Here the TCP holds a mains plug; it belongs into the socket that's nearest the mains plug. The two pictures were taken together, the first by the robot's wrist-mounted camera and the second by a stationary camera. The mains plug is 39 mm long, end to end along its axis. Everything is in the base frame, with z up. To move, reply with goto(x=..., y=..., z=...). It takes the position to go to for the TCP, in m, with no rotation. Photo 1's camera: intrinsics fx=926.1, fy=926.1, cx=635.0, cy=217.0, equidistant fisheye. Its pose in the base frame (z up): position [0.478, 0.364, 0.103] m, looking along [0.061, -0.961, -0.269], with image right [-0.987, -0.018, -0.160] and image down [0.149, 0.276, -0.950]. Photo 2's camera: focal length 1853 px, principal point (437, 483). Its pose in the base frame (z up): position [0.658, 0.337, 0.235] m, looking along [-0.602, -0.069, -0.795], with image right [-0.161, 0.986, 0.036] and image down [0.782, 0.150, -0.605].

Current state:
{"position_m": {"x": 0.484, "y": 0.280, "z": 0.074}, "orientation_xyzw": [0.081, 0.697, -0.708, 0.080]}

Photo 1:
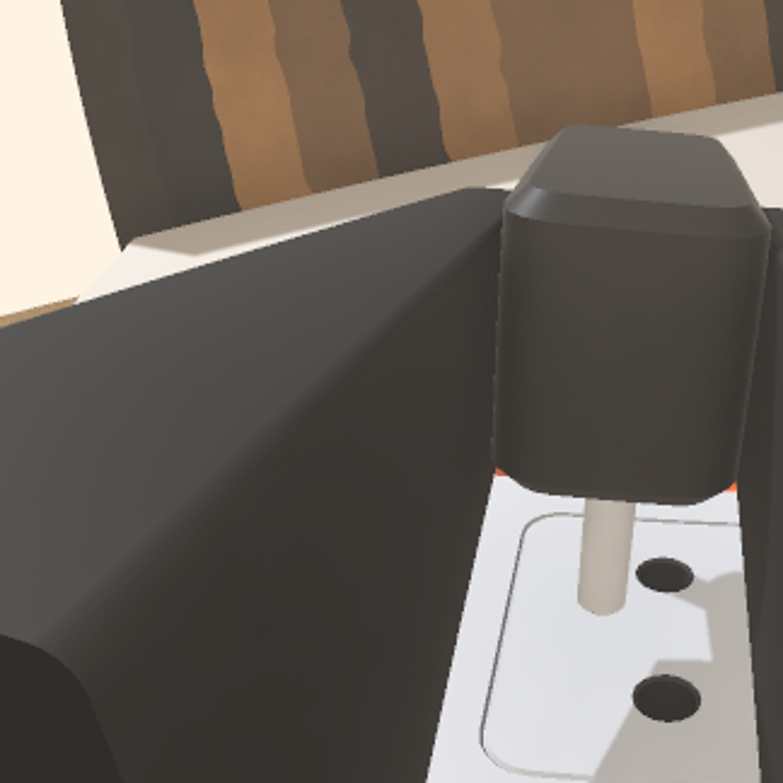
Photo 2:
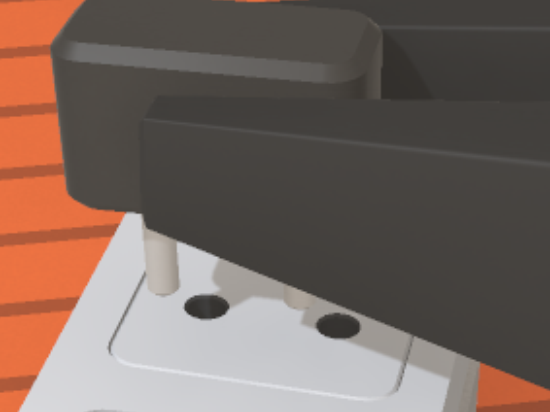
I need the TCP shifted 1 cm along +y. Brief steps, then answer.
Now at {"x": 0.484, "y": 0.280, "z": 0.074}
Move by {"x": 0.000, "y": 0.010, "z": 0.000}
x: 0.484 + 0.000 = 0.484
y: 0.280 + 0.010 = 0.290
z: 0.074 + 0.000 = 0.074
Answer: goto(x=0.484, y=0.290, z=0.074)
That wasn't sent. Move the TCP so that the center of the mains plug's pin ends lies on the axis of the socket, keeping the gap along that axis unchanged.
goto(x=0.478, y=0.284, z=0.073)
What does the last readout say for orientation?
[0.081, 0.697, -0.708, 0.080]
